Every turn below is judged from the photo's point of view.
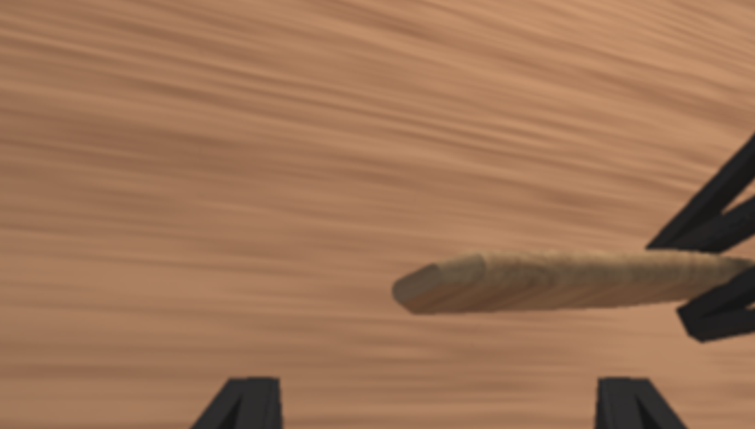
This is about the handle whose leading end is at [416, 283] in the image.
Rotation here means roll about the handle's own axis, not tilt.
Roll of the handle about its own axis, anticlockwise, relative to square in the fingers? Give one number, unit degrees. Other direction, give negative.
-15

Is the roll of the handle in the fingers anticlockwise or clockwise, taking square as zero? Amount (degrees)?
clockwise, 15°
